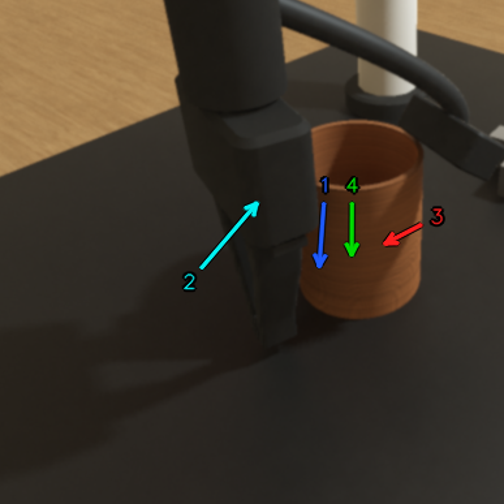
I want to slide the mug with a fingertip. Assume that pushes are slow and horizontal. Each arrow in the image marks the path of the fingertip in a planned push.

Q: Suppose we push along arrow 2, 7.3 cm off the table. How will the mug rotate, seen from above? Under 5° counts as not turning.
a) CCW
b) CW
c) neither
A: b
